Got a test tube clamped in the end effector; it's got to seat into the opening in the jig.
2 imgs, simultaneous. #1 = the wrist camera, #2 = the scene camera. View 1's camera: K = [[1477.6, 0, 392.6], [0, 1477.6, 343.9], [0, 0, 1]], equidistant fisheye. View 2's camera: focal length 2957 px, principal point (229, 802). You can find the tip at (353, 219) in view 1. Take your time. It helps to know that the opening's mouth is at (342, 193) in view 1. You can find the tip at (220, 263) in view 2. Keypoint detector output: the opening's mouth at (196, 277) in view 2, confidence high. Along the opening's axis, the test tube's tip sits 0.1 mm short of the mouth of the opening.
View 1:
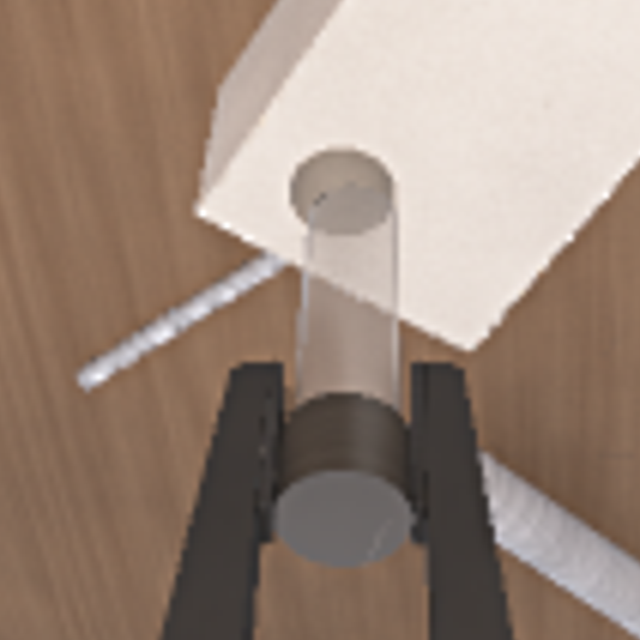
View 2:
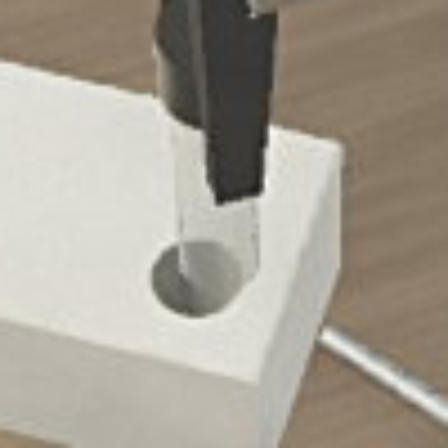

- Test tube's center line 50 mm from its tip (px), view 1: (343, 500)
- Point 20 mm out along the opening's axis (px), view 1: (337, 289)
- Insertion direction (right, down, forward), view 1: [0.00, -0.64, 0.77]
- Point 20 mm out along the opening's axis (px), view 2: (191, 197)
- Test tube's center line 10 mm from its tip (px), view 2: (218, 223)
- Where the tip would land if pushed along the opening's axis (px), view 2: (220, 263)
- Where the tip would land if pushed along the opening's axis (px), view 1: (353, 219)
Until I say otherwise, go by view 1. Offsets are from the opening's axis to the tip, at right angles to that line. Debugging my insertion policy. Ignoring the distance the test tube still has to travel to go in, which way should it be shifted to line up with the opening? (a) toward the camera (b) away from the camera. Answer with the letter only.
a
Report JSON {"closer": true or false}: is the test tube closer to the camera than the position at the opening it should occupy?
{"closer": false}
